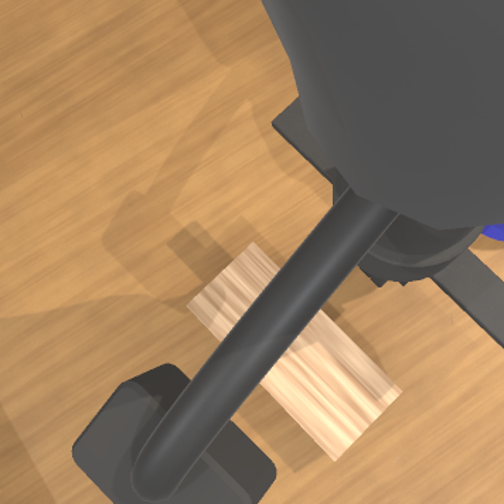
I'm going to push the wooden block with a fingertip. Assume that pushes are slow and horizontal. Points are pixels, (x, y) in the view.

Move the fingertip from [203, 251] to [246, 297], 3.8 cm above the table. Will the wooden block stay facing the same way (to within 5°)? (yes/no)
yes
